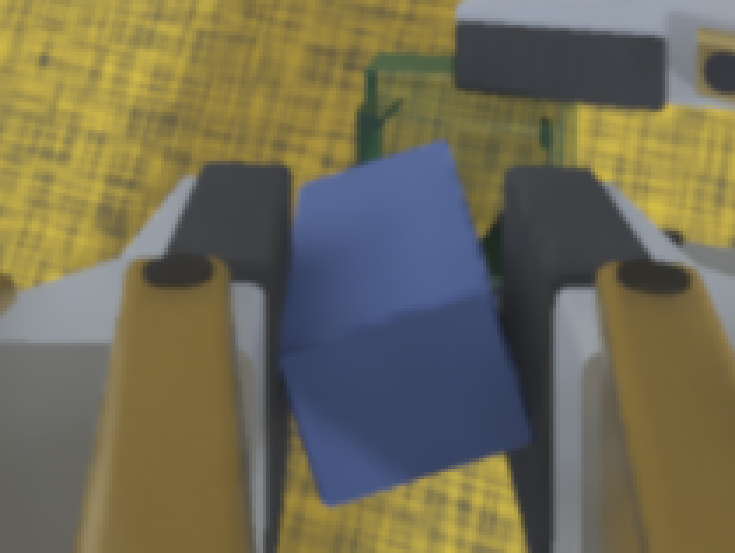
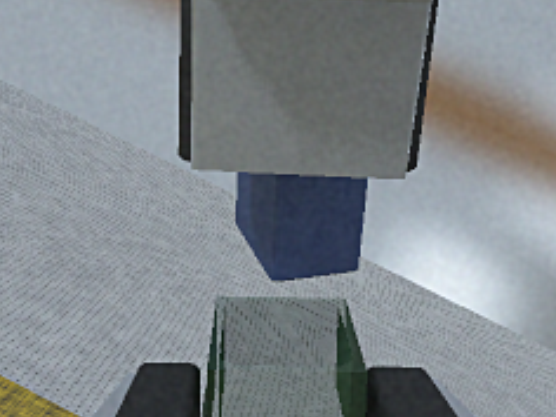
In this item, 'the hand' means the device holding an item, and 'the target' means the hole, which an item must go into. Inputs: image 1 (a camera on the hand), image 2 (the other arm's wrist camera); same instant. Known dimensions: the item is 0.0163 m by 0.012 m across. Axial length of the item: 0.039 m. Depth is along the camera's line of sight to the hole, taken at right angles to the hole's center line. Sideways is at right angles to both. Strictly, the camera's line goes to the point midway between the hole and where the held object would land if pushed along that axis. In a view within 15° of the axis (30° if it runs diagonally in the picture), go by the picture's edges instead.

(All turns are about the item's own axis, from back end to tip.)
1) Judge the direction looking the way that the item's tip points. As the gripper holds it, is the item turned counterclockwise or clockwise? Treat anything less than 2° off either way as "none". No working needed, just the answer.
counterclockwise
